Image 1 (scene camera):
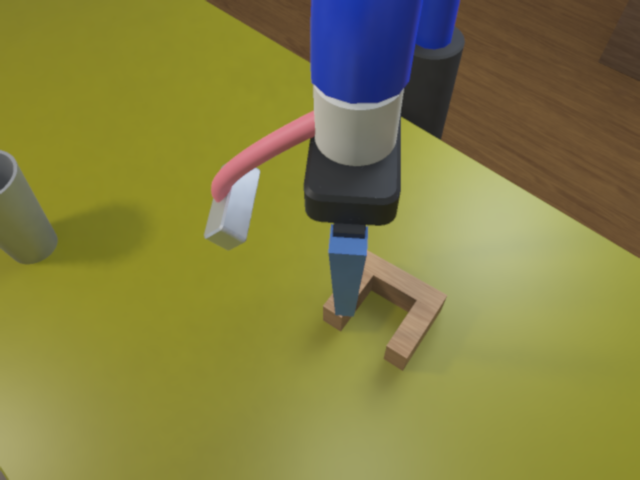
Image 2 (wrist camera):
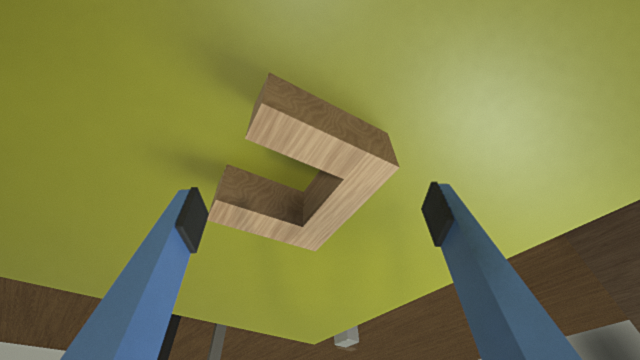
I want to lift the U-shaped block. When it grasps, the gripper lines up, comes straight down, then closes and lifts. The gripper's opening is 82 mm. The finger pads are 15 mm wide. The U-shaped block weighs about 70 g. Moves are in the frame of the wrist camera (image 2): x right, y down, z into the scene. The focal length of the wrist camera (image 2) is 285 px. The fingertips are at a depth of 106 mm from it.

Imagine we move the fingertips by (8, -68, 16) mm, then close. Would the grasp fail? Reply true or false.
true

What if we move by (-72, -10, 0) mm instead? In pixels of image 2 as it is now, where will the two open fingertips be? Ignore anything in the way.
(8, 174) and (231, 169)

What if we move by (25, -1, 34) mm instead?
(283, 192) and (450, 188)

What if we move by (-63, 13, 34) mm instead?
(104, 221) and (272, 217)

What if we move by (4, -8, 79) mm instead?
(260, 178) and (386, 175)

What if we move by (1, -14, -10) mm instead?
(194, 161) and (439, 156)

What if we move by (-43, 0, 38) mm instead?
(149, 195) and (313, 191)

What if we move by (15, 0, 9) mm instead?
(251, 198) and (455, 194)
